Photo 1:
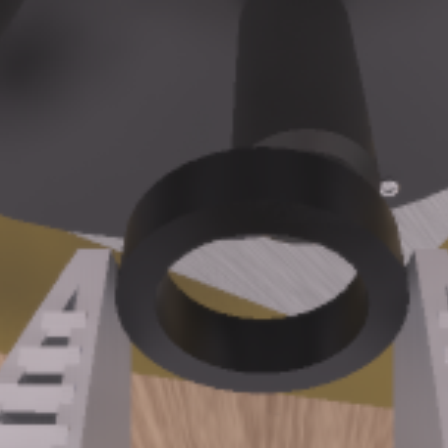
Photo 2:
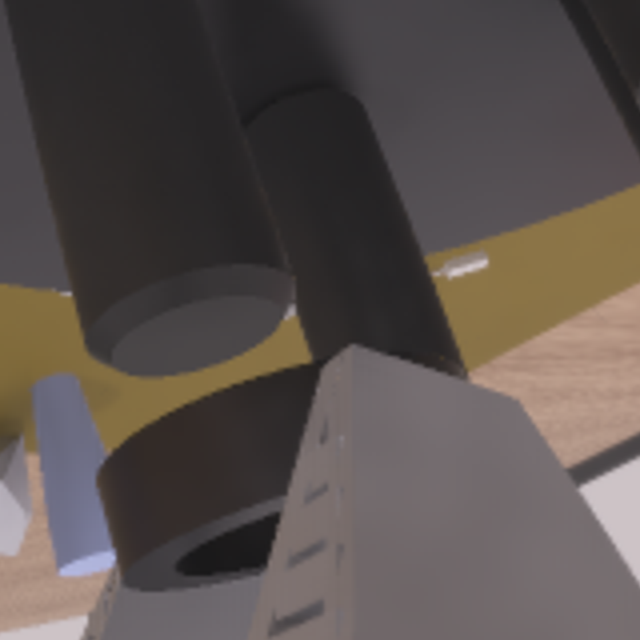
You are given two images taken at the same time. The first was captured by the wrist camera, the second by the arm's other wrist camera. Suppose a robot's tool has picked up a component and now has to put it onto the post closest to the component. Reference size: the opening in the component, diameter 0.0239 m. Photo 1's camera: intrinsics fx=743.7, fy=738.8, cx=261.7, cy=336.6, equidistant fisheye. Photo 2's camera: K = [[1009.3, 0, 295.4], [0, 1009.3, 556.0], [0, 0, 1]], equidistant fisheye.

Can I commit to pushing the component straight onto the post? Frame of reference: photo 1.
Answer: No. Move the component 5.7 mm right and 2.0 mm away from the camera. Then guide it straight on.
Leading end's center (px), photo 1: (262, 255)
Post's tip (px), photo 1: (305, 200)
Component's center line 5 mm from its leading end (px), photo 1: (262, 285)
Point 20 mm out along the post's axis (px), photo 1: (312, 314)
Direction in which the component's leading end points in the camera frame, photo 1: [0.00, -0.78, 0.62]
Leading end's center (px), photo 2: (281, 433)
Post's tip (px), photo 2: (197, 339)
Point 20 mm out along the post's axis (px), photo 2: (258, 542)
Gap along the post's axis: 12.2 mm
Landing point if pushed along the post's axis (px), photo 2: (242, 308)
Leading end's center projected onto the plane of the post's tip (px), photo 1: (262, 189)
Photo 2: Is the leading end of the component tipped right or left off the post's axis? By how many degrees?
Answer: 0°
